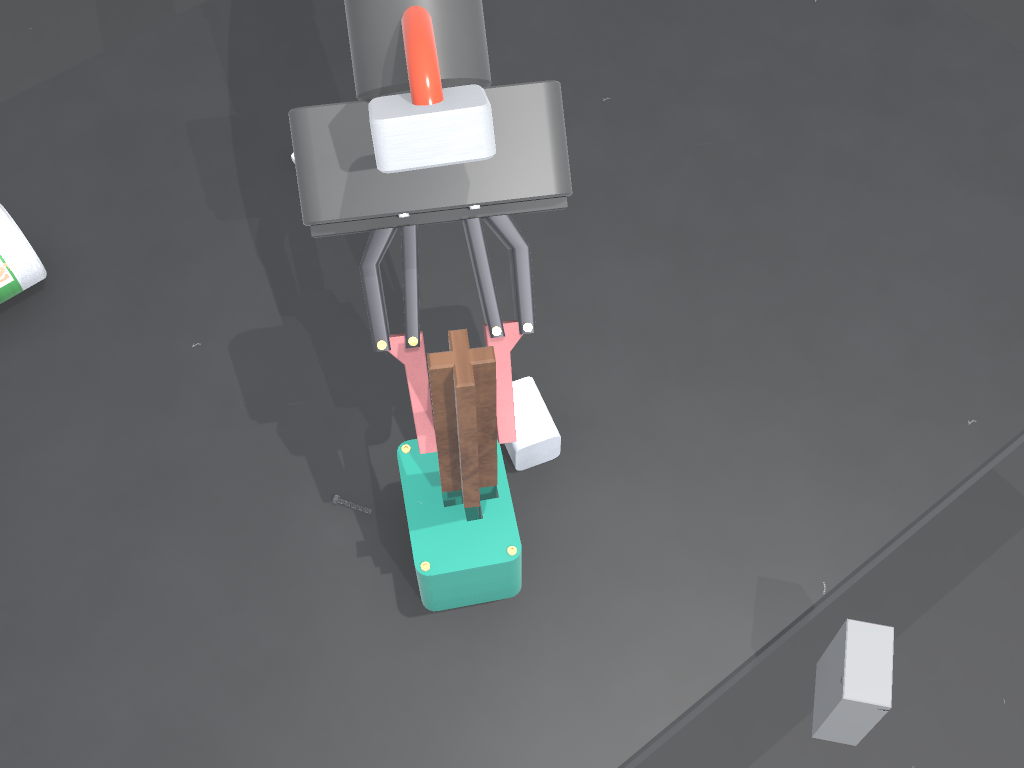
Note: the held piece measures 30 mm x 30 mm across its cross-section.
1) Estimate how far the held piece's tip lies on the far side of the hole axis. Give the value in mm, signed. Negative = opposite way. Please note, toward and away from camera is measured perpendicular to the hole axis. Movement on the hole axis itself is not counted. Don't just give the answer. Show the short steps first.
Lower end at [468, 482], hole at [470, 495]
Gap along the axis ≈ 11.9 mm
Pushed straight in, it lands at [469, 492]
Its miss has a component of 2.6 px away from the camera
Scale that way ≈ 1.66 px/mm
Offset = 2.6 / 1.66 = 1.6 mm
Final answer: 1.6
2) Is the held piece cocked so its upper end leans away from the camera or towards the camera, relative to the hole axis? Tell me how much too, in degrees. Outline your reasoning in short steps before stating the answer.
Lower end at [468, 482]
50 mm back along its center line: [466, 439]
If it were straight, that would be at [465, 438]
The difference has a component of 1.1 px towards the camera
At about 1.75 px/mm, that's 1.1 / 1.75 = 0.6 mm
Its upper end leans asin(0.6 / 50) = 1° that way, so its lower end points away from the camera
Final answer: towards, 1 degree
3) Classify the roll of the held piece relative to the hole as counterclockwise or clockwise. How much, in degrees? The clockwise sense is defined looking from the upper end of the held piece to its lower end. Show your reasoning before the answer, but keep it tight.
Across its lower end, its midline runs from [443, 485] to [494, 479]
Matched to the hole, that would run from [443, 487] to [494, 478]
So it's rolled about 3° clockwise
Final answer: clockwise, 3 degrees
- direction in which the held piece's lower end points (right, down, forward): [0.00, 0.51, 0.86]
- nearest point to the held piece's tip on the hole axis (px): [469, 485]
